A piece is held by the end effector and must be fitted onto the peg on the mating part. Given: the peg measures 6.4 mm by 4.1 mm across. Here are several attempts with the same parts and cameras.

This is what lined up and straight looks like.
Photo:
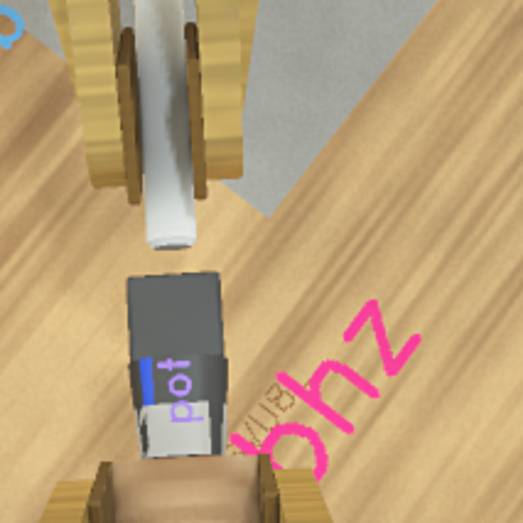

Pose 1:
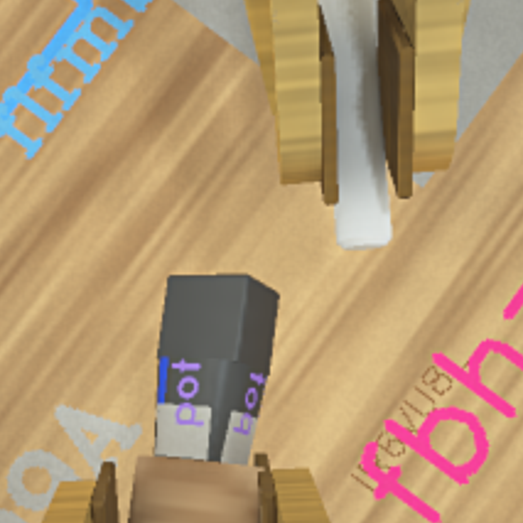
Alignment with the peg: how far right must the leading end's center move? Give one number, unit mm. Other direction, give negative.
17.0
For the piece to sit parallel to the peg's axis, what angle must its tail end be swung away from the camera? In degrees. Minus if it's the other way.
2
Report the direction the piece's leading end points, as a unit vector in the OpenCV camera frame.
[0.14, -0.99, 0.10]

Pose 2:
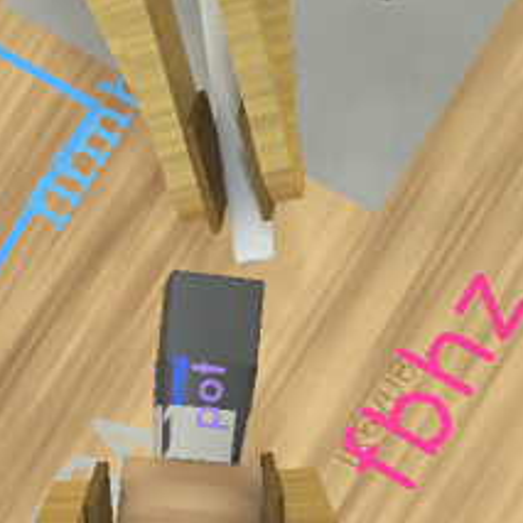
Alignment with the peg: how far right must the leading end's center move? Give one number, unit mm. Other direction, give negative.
6.2
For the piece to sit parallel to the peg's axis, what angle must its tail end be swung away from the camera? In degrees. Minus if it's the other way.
-4
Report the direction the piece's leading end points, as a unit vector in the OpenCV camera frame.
[0.10, -0.99, 0.10]

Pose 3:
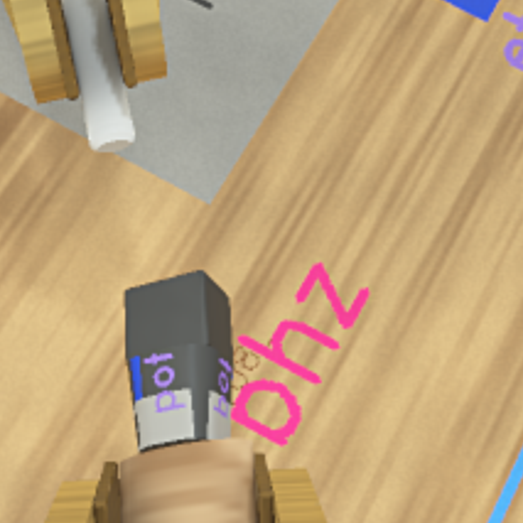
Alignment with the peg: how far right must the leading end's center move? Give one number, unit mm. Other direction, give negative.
-4.2
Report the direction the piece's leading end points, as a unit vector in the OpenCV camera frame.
[-0.03, -0.93, 0.36]

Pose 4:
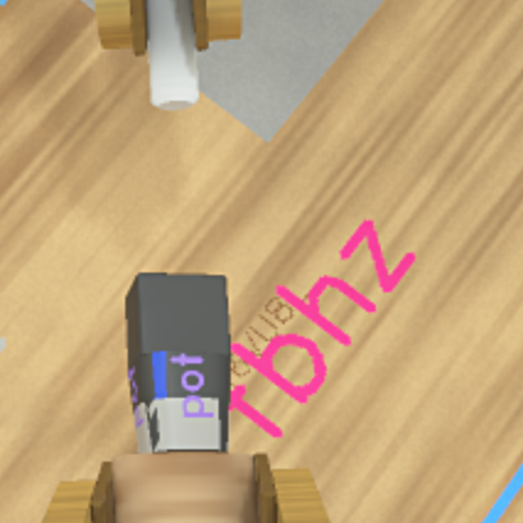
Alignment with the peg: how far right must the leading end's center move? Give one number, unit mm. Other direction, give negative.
1.4
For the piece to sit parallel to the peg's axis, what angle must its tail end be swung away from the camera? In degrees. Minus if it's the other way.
0
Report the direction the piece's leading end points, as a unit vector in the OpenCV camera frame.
[-0.04, -0.97, 0.23]

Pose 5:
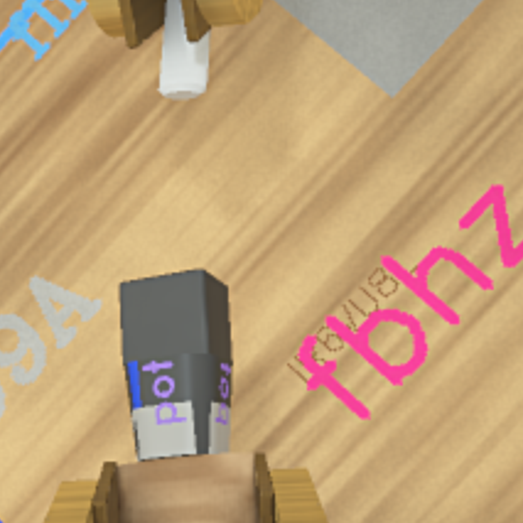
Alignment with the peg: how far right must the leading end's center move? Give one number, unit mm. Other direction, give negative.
-1.0
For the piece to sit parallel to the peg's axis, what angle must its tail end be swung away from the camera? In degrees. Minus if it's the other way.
3
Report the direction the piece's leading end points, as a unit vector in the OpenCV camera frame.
[-0.05, -0.99, 0.16]
